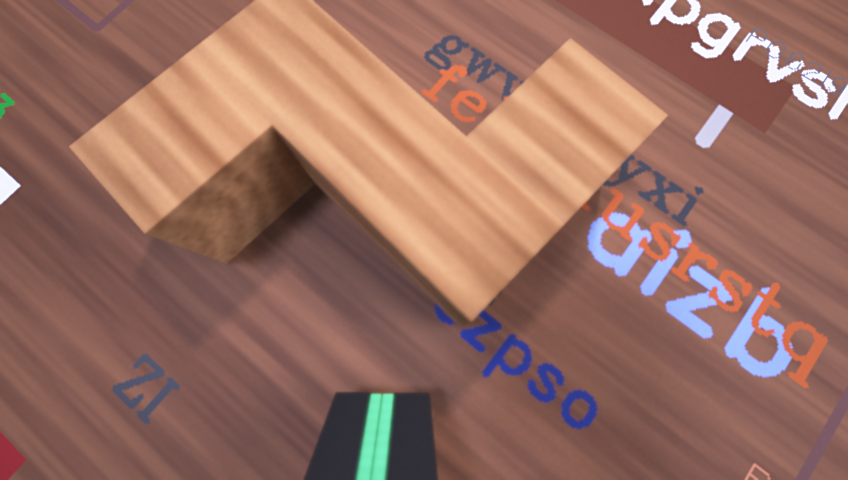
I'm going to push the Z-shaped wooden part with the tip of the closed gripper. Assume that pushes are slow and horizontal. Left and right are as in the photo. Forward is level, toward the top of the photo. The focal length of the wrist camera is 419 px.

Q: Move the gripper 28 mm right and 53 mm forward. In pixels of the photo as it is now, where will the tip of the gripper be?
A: (498, 192)

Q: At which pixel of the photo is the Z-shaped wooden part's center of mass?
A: (378, 164)

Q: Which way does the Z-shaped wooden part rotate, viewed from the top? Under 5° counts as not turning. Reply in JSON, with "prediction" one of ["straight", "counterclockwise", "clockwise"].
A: {"prediction": "counterclockwise"}
